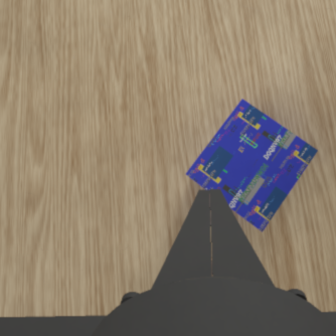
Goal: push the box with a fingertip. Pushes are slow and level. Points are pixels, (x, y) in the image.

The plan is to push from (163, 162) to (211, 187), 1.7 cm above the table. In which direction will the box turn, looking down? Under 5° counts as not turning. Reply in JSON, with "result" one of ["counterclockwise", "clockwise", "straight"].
{"result": "counterclockwise"}
